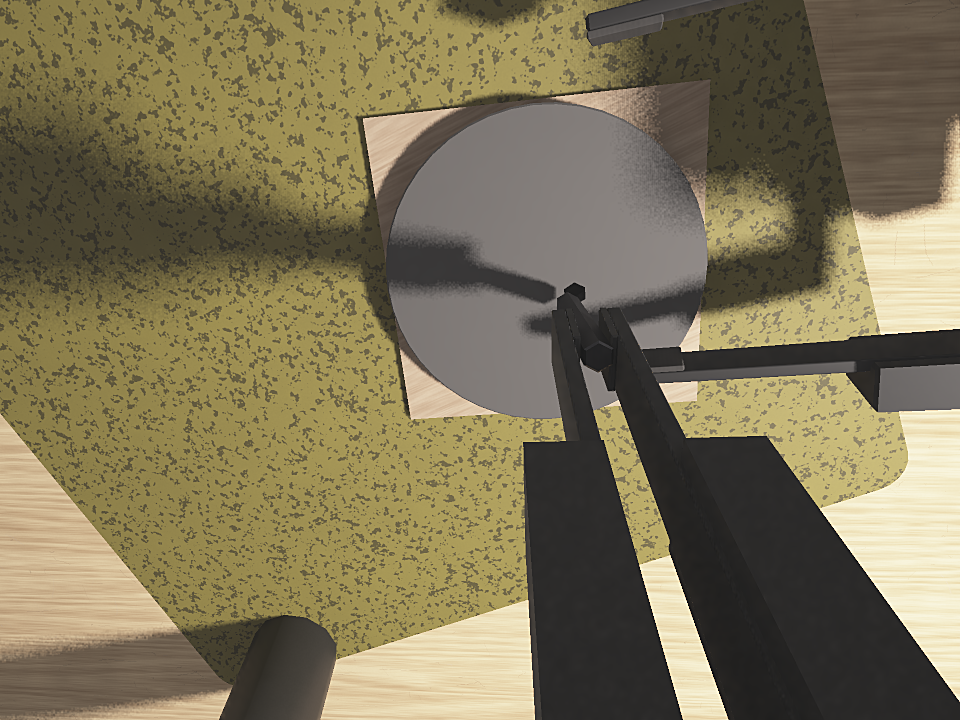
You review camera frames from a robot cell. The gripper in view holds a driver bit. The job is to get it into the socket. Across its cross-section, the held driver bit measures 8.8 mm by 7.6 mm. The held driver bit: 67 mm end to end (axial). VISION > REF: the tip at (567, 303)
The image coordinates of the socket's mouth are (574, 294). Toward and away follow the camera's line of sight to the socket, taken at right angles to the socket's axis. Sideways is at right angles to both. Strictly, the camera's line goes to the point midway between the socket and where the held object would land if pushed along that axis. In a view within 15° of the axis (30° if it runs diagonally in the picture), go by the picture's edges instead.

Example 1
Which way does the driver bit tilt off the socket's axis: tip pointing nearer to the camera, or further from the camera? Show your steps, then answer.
If it were straight, the driver bit would be seen about 17° from end-on
It's seen about 14° from end-on
Its rear end leans 17 - 14 = 3° nearer to the camera, so its tip points further from the camera
Final answer: further

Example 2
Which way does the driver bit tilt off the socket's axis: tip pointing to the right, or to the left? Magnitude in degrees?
left, 3 degrees

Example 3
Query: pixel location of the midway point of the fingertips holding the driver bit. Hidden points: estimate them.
(584, 334)

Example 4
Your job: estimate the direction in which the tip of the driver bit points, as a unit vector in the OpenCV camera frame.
[0.02, -0.30, 0.95]

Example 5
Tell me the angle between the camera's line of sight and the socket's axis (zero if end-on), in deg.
16 degrees

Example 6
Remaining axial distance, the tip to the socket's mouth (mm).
8.6 mm

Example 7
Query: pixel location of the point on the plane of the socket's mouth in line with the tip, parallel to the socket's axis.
(565, 297)

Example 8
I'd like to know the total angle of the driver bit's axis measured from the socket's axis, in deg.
4 degrees

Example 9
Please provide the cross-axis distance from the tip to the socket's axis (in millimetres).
3.8 mm
